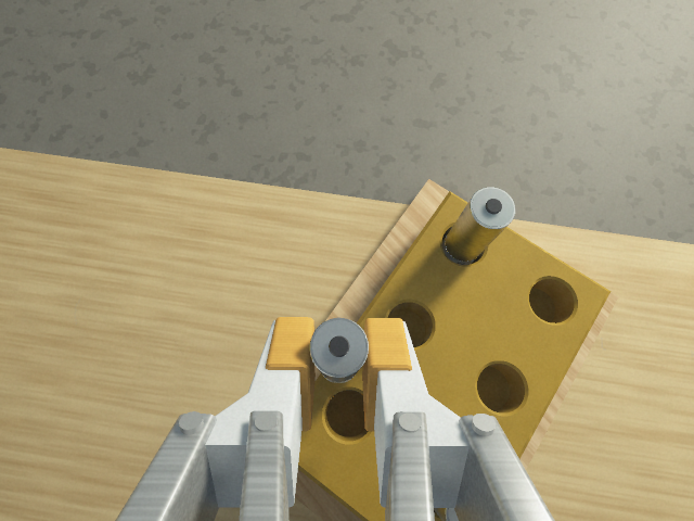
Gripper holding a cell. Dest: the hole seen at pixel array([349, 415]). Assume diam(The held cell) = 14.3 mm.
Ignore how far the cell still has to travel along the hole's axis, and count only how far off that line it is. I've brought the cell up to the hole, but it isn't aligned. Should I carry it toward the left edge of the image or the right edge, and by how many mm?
The right edge, 4 mm

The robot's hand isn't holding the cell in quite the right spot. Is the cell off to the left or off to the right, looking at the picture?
It's off to the left.

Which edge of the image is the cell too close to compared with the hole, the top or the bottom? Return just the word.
top

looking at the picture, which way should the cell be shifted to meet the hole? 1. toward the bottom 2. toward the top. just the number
1
